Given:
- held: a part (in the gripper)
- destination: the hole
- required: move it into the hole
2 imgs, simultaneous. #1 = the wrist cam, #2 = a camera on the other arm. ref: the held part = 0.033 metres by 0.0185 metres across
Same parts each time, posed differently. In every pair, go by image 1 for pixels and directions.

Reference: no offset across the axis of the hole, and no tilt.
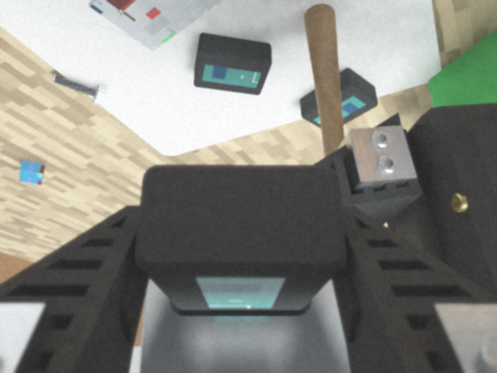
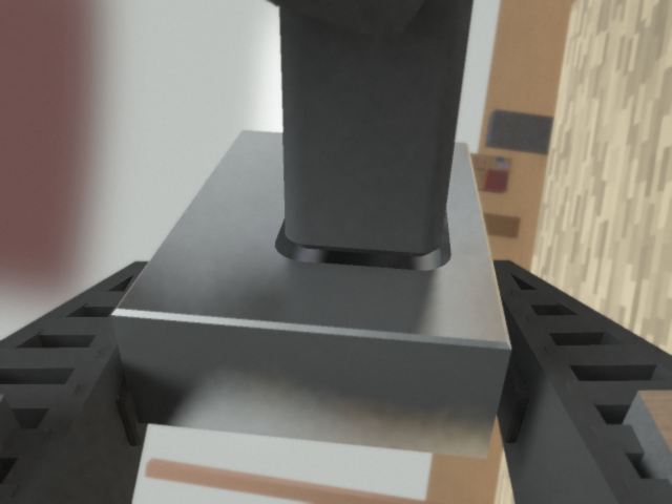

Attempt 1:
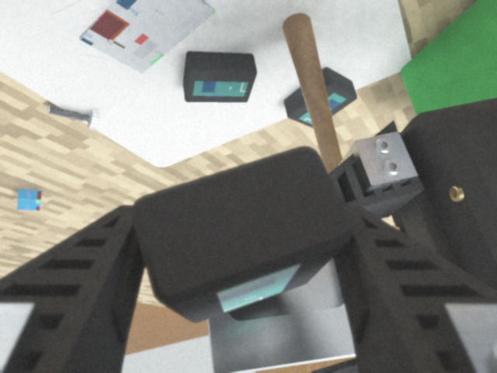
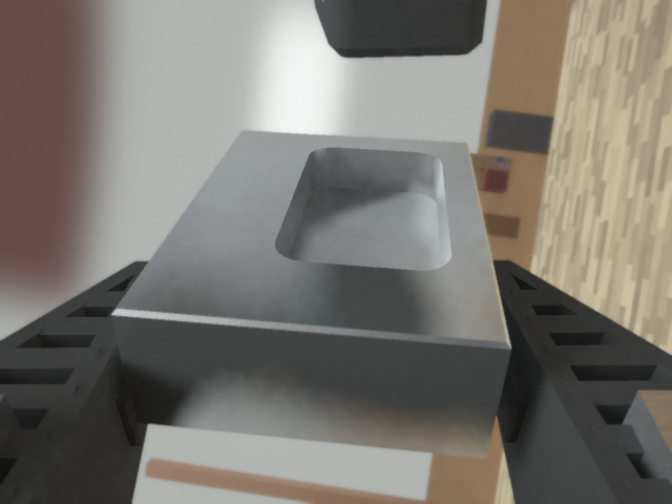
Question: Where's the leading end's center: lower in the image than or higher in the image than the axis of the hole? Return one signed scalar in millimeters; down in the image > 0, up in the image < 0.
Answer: 1.2
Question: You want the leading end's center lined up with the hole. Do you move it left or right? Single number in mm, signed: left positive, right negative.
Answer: -13.0
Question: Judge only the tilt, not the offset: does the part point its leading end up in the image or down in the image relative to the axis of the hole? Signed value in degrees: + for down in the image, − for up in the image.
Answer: -1
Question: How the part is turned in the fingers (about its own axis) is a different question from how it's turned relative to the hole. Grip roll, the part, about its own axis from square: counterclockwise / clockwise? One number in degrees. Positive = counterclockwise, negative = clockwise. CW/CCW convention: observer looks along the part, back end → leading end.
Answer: 19
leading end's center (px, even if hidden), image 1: [240, 268]
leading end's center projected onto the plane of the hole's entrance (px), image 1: [240, 282]

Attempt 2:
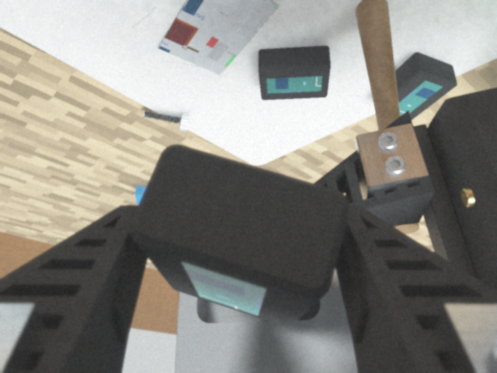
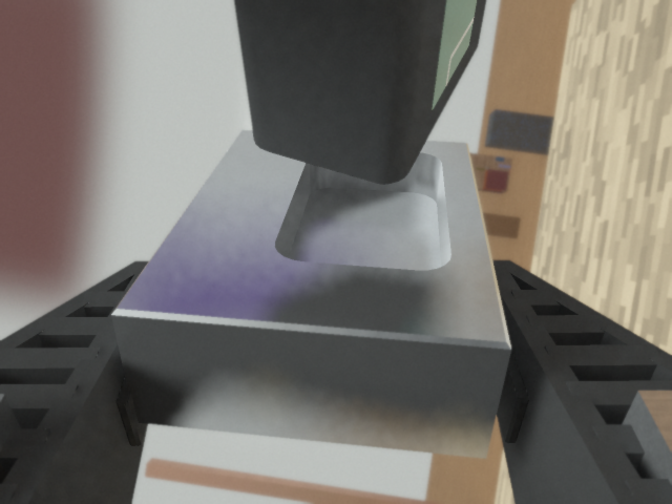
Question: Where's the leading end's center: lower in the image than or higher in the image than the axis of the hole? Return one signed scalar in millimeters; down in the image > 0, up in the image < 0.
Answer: 0.0
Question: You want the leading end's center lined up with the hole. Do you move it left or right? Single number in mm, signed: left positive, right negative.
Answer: 0.0
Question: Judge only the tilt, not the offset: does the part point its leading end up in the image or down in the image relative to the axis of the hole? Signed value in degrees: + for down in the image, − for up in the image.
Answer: 0
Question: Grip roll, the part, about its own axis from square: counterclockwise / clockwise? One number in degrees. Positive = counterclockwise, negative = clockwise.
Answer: -18
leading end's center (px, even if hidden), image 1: [240, 273]
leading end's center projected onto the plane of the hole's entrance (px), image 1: [255, 283]

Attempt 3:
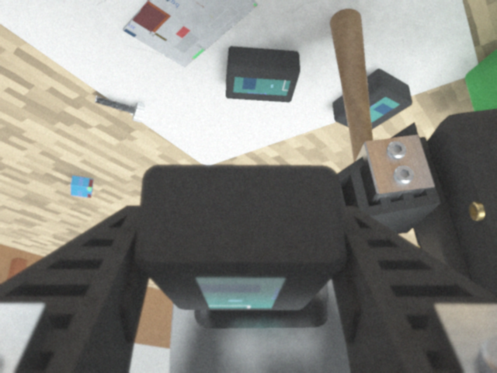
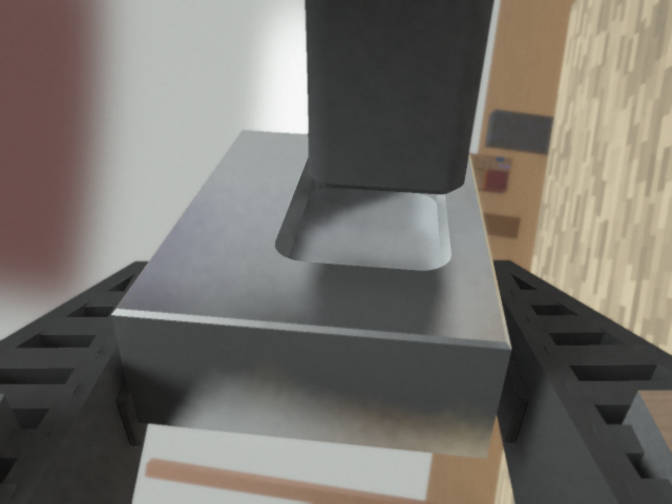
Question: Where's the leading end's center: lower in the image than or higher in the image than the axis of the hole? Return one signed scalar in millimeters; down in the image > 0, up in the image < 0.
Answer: -2.2
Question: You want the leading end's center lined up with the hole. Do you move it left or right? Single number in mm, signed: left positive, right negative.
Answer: -4.5
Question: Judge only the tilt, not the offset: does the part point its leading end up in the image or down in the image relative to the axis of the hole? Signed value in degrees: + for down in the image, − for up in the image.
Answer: 0
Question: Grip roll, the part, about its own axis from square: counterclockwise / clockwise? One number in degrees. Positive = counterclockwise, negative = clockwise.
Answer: 0
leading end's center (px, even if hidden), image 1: [240, 273]
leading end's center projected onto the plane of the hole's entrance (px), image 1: [244, 279]
